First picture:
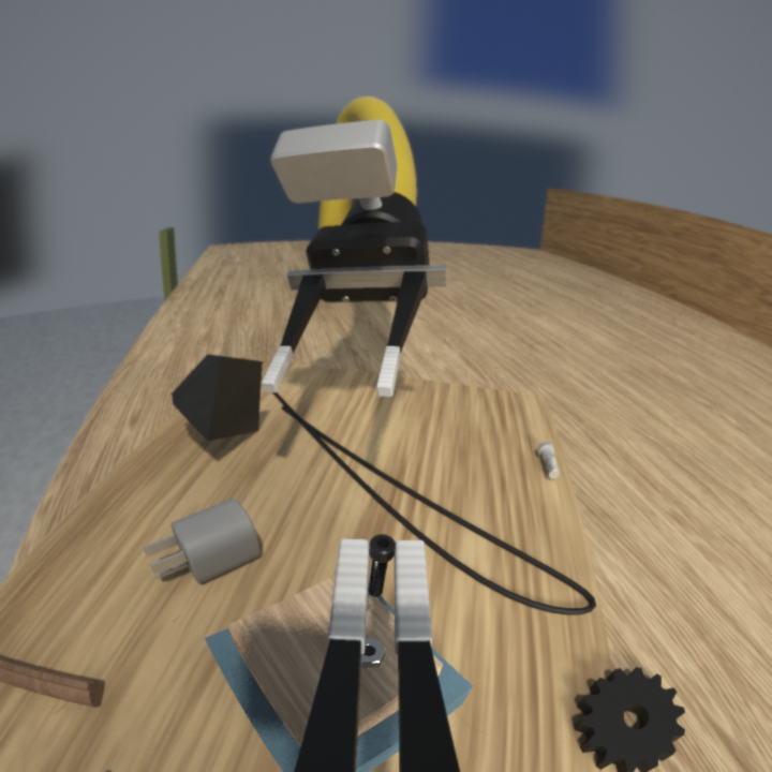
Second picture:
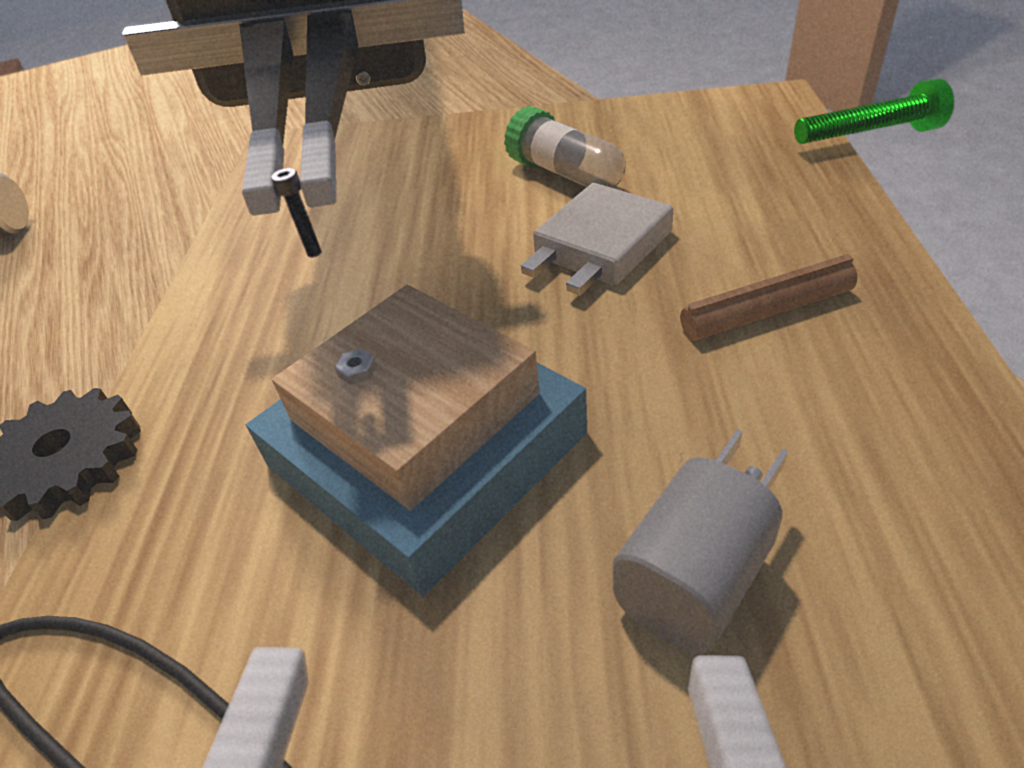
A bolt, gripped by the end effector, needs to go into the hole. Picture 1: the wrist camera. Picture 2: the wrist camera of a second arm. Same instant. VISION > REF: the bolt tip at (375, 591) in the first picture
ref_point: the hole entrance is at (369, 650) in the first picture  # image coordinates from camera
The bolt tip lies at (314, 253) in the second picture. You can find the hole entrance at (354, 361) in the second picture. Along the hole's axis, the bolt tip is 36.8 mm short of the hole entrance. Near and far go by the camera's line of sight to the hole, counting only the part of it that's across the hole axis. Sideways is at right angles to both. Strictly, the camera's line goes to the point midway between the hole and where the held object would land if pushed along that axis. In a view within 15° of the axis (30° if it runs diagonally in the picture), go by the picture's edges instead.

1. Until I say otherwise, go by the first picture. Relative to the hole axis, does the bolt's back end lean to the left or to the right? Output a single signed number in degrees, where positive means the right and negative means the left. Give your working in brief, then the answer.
Bottom at (375, 591)
20 mm back along its center line: (382, 547)
If it were straight, that would be at (378, 543)
The difference has a component of 4.0 px to the right
At about 4.19 px/mm, that's 4.0 / 4.19 = 1.0 mm
Its back end leans asin(1.0 / 20) = 3° that way, so its bottom points to the left
Final answer: 3
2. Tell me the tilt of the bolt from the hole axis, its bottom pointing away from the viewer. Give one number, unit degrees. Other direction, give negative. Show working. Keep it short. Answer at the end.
If it were straight, the bolt would be seen about 36° from end-on
It's seen about 33° from end-on
Its back end leans 36 - 33 = 3° toward the viewer, so its bottom points away from the viewer
Final answer: 3
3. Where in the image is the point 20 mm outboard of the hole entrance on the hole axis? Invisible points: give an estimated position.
(370, 620)
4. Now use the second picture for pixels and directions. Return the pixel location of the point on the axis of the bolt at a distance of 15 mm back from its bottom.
(293, 200)
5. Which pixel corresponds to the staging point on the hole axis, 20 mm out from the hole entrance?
(335, 306)
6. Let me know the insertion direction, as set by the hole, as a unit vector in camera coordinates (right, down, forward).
[0.10, 0.70, 0.70]
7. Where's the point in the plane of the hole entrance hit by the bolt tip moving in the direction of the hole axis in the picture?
(351, 360)
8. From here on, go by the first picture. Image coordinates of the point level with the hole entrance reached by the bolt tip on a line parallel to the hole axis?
(371, 652)
